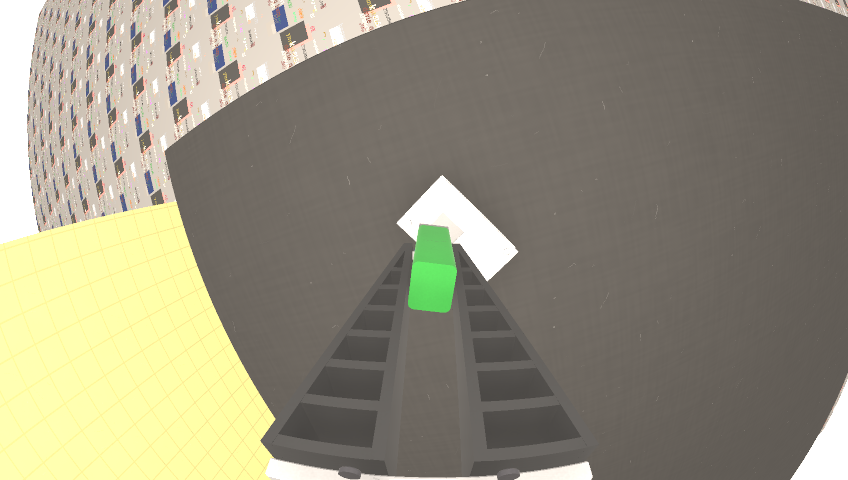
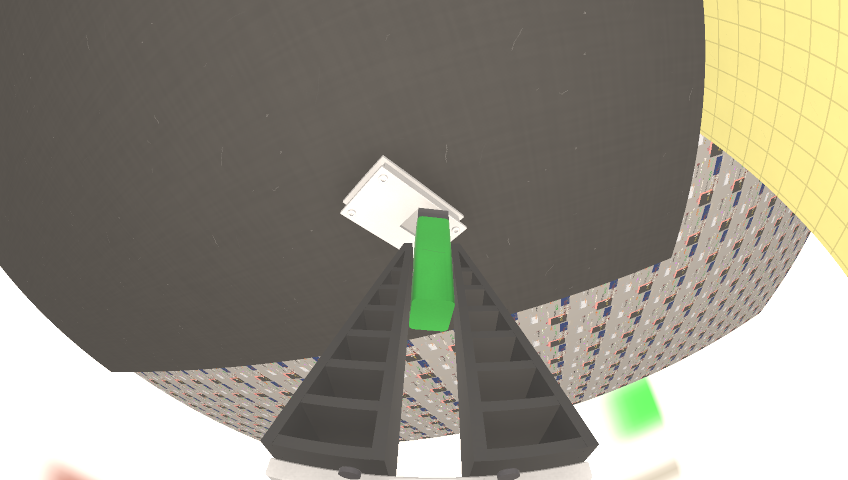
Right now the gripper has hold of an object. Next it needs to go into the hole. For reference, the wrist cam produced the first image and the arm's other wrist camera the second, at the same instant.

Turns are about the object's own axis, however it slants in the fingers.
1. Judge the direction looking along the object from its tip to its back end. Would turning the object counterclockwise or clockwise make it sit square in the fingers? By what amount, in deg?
clockwise, 7°

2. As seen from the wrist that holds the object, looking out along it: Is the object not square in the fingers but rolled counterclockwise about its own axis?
no

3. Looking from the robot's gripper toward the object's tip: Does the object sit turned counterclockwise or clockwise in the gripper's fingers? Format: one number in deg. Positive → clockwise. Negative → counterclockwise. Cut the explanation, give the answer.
7
